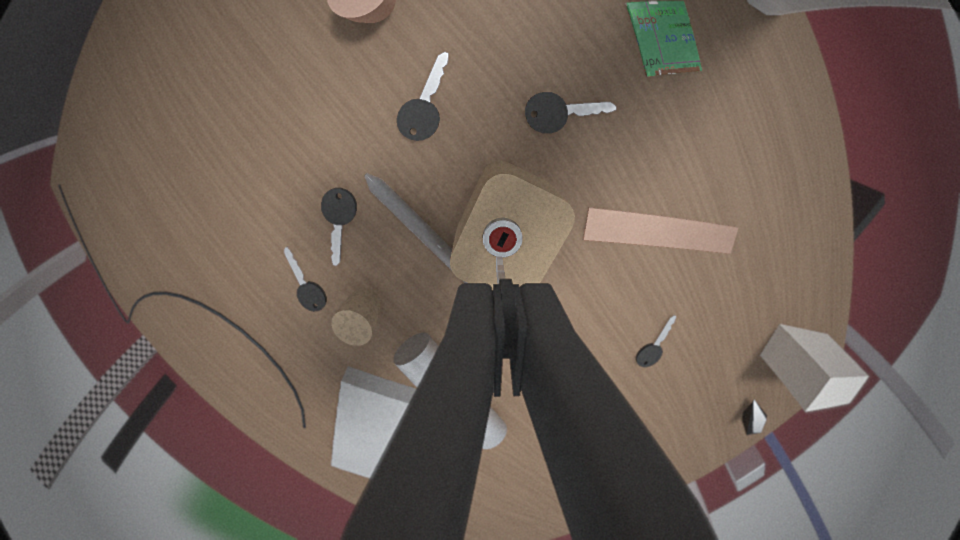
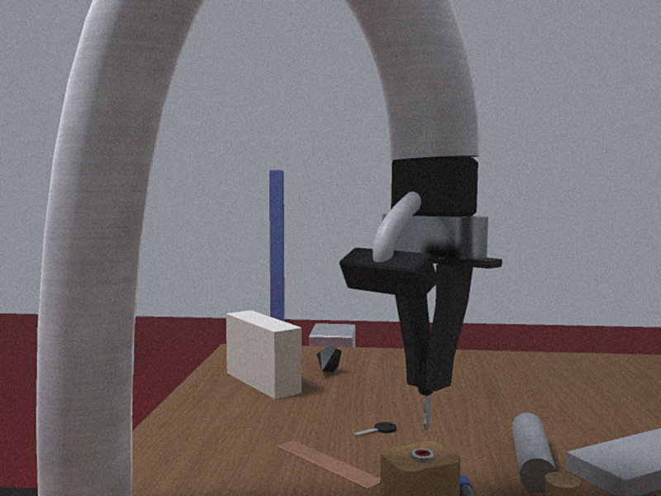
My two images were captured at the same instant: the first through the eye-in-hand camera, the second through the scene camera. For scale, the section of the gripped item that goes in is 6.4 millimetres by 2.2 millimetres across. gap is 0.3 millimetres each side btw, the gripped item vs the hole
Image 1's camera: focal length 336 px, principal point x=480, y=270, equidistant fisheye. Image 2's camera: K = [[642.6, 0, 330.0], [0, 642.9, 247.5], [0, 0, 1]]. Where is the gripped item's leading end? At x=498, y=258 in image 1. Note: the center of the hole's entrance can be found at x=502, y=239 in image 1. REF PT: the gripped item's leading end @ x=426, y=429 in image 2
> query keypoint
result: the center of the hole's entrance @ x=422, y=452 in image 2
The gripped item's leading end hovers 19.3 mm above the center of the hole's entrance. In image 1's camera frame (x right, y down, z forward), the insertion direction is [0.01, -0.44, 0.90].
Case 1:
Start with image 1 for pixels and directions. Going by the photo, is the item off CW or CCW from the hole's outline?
It's off 25° CCW.

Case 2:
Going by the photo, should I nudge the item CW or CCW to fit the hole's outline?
Nudge it 25° CW.

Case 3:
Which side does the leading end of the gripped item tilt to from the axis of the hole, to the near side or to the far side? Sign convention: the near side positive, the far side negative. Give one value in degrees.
1

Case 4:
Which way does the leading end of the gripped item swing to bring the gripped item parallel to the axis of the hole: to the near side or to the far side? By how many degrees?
Far side, 1°

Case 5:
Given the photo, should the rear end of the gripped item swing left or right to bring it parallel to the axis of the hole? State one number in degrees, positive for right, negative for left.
0

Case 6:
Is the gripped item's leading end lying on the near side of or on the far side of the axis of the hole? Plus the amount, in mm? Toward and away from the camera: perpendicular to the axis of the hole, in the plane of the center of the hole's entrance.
0 mm
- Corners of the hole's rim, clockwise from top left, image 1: x=503, y=231, x=509, y=234, x=502, y=247, x=496, y=245
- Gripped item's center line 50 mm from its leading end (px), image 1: x=508, y=343
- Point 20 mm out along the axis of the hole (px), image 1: x=505, y=258
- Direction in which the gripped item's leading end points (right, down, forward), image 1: [0.00, -0.46, 0.89]
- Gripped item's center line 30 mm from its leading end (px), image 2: x=427, y=392
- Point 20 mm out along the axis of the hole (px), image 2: x=423, y=428
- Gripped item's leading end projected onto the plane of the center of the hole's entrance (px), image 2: x=425, y=453
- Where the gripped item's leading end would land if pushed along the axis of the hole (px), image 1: x=496, y=240
